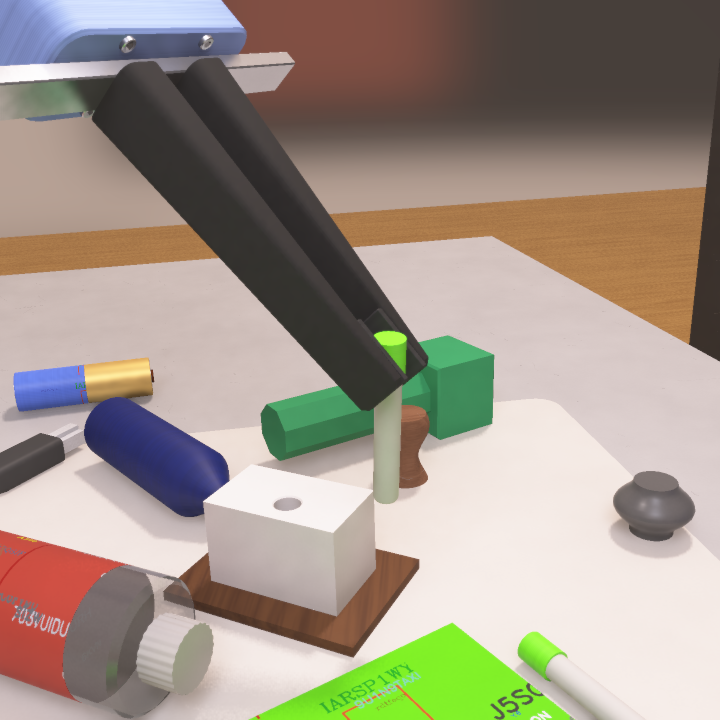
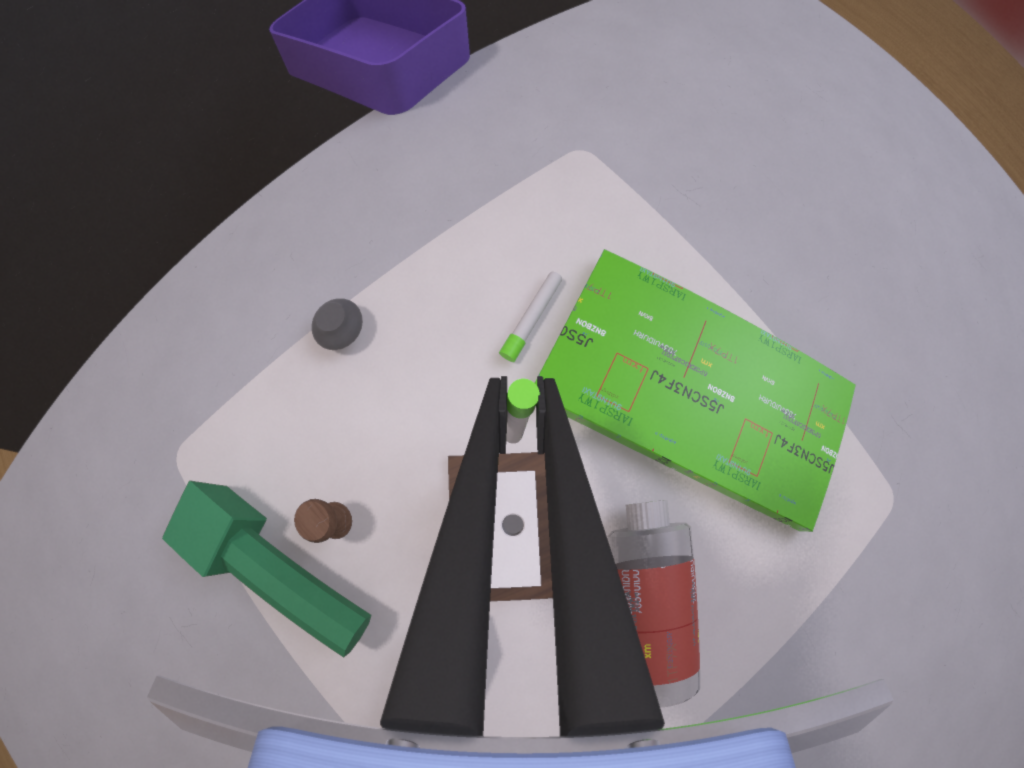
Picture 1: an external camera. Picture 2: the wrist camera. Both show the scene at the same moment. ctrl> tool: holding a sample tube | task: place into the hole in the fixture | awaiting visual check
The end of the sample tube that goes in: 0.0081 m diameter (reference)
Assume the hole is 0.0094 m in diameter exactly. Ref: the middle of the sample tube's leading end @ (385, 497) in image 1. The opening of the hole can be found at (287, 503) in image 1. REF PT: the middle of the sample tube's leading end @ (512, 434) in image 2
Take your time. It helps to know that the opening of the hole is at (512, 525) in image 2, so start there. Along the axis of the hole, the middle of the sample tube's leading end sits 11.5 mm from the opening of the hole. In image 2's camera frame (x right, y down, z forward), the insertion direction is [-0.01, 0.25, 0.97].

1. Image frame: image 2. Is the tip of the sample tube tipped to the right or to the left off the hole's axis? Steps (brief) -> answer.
Tip at (512, 434)
50 mm back along its center line: (522, 398)
If it were straight, that would be at (511, 410)
The difference has a component of 11.1 px to the right
At about 3.17 px/mm, that's 11.1 / 3.17 = 3.5 mm
Its back end leans asin(3.5 / 50) = 4° that way, so its tip points to the left
Final answer: left

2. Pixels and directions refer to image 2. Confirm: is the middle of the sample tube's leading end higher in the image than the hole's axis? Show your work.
Tip at (512, 434), hole at (512, 525)
Gap along the axis ≈ 11.5 mm
Pushed straight in, it lands at (513, 438)
Its miss has a component of 86.9 px toward the top of the picture
Scale that way ≈ 2.3 px/mm
Offset = 86.9 / 2.3 = 37.8 mm
Final answer: yes

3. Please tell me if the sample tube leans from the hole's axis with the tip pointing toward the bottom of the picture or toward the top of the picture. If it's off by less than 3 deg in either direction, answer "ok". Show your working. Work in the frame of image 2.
Tip at (512, 434)
50 mm back along its center line: (522, 398)
If it were straight, that would be at (511, 410)
The difference has a component of 12.3 px toward the top of the picture
At about 3.1 px/mm, that's 12.3 / 3.1 = 4.0 mm
Its back end leans asin(4.0 / 50) = 5° that way, so its tip points toward the bottom of the picture
Final answer: down

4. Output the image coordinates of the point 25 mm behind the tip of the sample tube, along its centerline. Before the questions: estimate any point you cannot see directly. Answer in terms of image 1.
(387, 428)

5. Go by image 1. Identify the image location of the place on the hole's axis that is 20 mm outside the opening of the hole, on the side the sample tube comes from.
(283, 449)

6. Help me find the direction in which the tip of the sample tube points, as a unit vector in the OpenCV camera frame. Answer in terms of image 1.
[-0.01, 0.90, 0.44]

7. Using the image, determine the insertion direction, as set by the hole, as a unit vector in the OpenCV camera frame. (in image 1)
[0.03, 0.94, 0.35]

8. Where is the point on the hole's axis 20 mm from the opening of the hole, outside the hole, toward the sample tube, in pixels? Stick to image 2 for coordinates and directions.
(512, 526)

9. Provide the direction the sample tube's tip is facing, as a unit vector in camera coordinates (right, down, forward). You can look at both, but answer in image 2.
[-0.08, 0.33, 0.94]

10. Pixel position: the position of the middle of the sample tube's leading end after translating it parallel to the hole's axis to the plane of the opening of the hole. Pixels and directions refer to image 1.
(386, 529)
